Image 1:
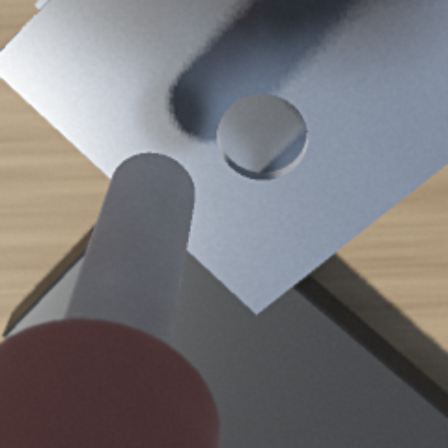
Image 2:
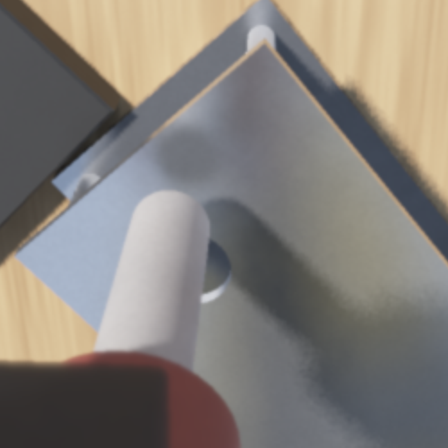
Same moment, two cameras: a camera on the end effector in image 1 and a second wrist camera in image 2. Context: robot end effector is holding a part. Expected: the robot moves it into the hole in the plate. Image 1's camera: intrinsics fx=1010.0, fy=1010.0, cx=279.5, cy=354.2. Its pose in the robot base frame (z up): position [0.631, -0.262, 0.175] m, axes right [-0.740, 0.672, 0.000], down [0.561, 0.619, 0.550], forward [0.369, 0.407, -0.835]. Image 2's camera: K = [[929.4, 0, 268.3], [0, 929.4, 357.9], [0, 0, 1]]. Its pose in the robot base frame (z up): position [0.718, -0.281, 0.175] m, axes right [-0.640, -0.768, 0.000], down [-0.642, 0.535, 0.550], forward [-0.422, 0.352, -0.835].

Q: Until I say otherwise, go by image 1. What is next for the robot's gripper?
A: Shift the part 14.1 mm to the right and 4.7 mm nearer to the camera. Then slide it straight in.
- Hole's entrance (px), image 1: (262, 138)
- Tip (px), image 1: (152, 193)
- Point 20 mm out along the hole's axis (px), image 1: (260, 195)
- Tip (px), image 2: (170, 227)
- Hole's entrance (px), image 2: (192, 269)
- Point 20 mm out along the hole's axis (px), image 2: (183, 332)
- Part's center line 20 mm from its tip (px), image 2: (157, 293)
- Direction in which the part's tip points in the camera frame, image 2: [0.00, -0.55, 0.84]
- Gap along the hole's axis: 14.3 mm
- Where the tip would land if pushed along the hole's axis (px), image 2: (178, 188)
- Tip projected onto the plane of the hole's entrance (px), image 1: (162, 152)
